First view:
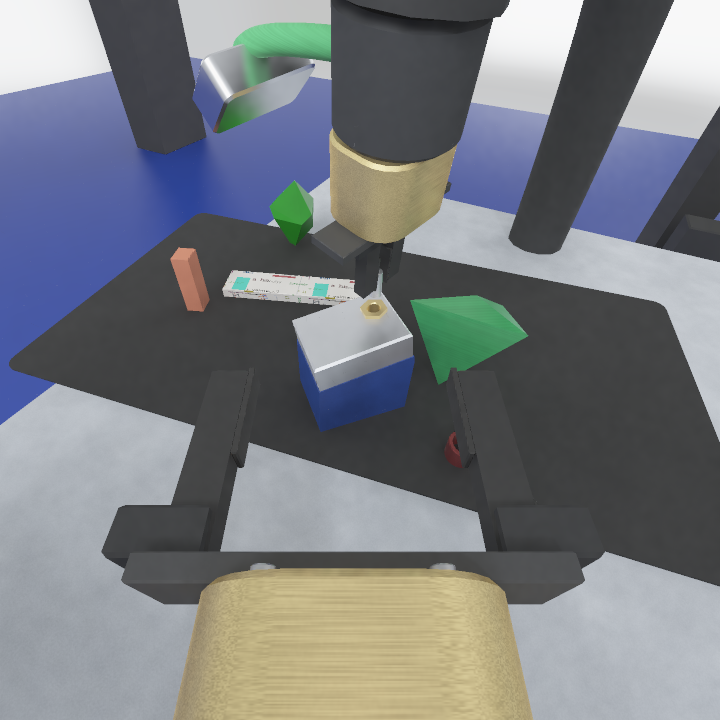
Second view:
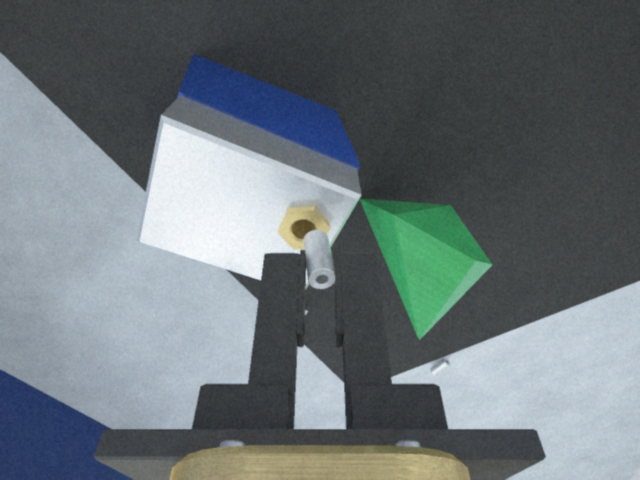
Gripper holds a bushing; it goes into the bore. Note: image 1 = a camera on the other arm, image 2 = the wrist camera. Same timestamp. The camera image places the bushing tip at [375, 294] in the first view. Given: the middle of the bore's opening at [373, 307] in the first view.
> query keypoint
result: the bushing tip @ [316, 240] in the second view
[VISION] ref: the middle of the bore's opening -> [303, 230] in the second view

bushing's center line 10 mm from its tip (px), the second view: [318, 258]
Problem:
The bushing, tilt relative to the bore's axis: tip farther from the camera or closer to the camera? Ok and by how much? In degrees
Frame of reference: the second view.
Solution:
2 degrees closer
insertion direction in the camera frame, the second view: [0.00, -0.60, 0.80]
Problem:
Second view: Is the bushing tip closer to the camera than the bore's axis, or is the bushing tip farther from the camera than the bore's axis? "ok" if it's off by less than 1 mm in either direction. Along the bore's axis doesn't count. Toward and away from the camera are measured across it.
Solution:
closer
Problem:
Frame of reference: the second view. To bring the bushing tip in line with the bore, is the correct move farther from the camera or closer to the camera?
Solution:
farther
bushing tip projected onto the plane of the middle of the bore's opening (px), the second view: [316, 226]
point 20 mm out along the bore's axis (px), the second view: [301, 265]
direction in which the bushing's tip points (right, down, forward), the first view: [0.01, 0.68, 0.73]
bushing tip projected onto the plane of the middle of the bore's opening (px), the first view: [376, 302]
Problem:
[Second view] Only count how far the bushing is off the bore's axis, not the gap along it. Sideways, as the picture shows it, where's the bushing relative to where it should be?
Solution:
Too far right
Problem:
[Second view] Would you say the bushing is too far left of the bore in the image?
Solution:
No
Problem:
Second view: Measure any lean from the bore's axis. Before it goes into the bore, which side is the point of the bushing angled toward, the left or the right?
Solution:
It's angled toward the left.
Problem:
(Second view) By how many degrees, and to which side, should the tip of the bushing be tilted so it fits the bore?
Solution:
6° to the right
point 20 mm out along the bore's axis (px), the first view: [371, 286]
